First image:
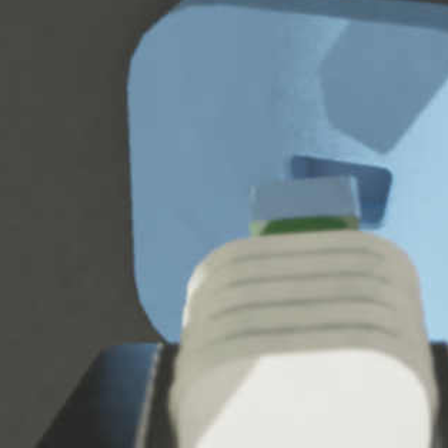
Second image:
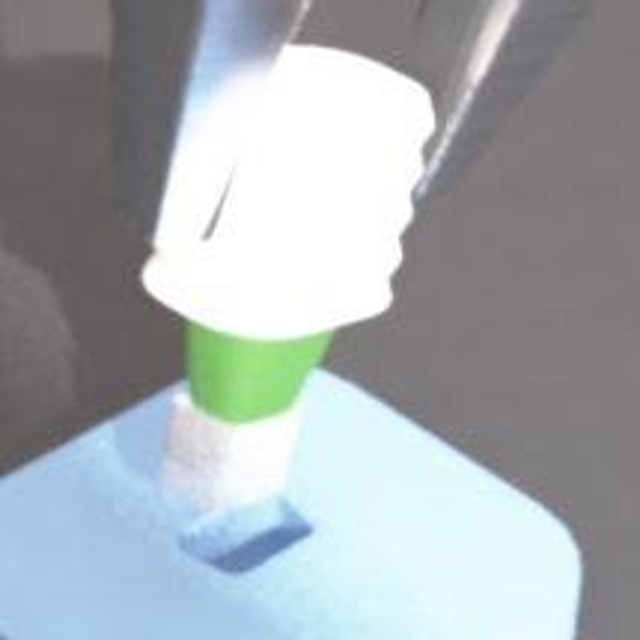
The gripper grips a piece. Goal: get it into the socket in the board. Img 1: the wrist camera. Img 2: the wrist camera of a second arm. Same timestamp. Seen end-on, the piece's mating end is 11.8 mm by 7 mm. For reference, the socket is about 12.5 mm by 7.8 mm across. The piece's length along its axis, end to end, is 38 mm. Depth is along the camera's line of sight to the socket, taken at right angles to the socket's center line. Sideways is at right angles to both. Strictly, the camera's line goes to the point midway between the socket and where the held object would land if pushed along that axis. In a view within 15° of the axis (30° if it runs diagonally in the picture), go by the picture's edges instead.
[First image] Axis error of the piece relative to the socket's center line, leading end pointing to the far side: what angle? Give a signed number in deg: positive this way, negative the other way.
8
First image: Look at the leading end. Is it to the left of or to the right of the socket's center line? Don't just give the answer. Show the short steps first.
Leading end at (306, 205), socket at (339, 192)
Gap along the axis ≈ 5.8 mm
Pushed straight in, it lands at (321, 180)
Its miss has a component of 21.7 px left
Scale that way ≈ 8.55 px/mm
Offset = 21.7 / 8.55 = 2.5 mm
Final answer: Left
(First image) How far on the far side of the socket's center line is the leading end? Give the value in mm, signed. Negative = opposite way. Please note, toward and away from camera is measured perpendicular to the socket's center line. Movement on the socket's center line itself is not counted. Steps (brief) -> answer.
The first image: leading end at (306, 205), socket at (339, 192)
The second image: leading end at (223, 487), socket at (250, 530)
Let g be the gap along the axis, d the offset away from the first image's camera, and s the offset to the right in the first image
s ≈ -2.5 mm
In the first image it looks 3.0 mm out along the axis: 0.54 g + 0.84 d + 0.01 s = 3.0
In the second image it looks 4.1 mm out along the axis: 0.76 g - 0.62 d + 0.18 s = 4.1
Solving: g = 5.9 mm, d = -0.2 mm
Final answer: -0.2
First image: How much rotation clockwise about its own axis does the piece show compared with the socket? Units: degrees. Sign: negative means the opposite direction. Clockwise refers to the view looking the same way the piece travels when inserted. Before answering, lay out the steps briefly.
Across its leading end, its midline runs from (258, 208) to (355, 201)
Matched to the socket, that would run from (258, 205) to (355, 205)
So it's rolled about 4° counterclockwise
Final answer: -4
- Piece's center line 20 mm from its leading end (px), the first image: (305, 306)
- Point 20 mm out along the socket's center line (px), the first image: (288, 286)
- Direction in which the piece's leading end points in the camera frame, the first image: [-0.05, -0.30, 0.95]
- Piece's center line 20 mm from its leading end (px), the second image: (266, 288)
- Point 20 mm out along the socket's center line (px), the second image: (249, 357)
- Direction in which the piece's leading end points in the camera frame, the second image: [-0.16, 0.81, 0.57]
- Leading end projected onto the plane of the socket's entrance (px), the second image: (223, 535)
